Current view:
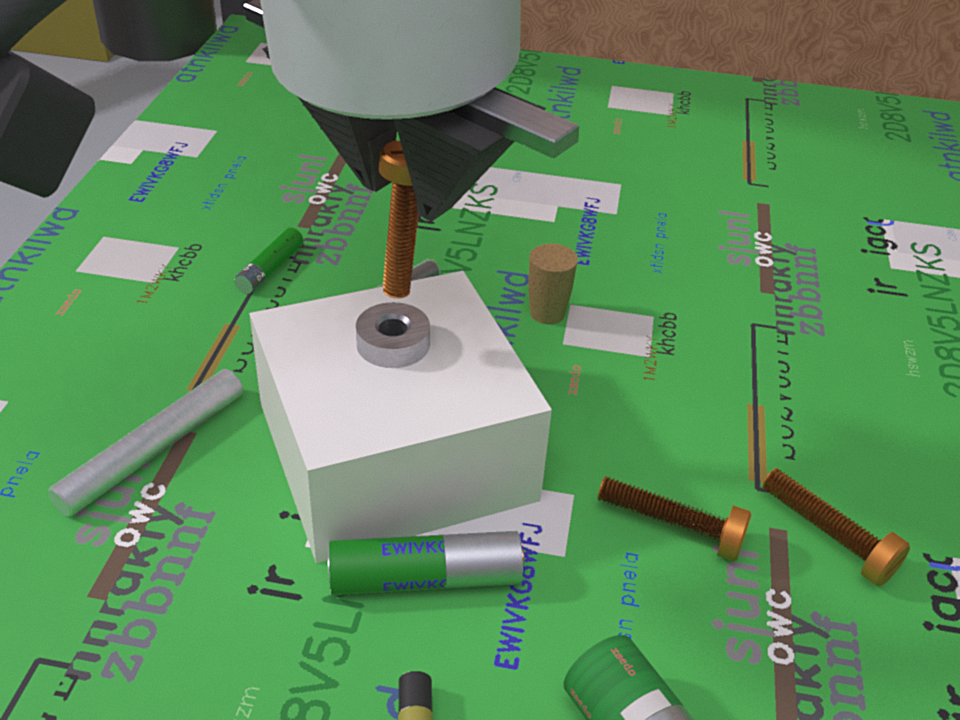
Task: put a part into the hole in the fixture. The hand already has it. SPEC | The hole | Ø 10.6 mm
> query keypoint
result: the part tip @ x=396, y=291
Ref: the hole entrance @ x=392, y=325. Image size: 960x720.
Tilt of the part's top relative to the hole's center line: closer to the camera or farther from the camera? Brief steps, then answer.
If it were straight, the part would be seen about 53° from end-on
It's seen about 57° from end-on
Its top leans 57 - 53 = 4° farther from the camera, so its lower end points closer to the camera
Answer: Farther

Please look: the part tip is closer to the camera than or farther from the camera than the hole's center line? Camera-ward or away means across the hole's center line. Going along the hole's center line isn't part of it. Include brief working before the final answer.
Lower end at x=396, y=291, hole at x=392, y=325
Gap along the axis ≈ 16.3 mm
Pushed straight in, it lands at x=396, y=327
Its miss has a component of 2.6 px closer to the camera
Scale that way ≈ 1.74 px/mm
Offset = 2.6 / 1.74 = 1.5 mm
Answer: Closer

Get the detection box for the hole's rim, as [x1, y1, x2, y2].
[378, 315, 407, 334]

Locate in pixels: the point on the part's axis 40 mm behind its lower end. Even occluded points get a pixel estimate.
x=406, y=190

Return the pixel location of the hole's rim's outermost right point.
x=407, y=324

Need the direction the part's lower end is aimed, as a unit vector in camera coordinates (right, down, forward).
[-0.13, 0.80, 0.59]

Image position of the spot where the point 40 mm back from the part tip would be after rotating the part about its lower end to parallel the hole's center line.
x=395, y=193
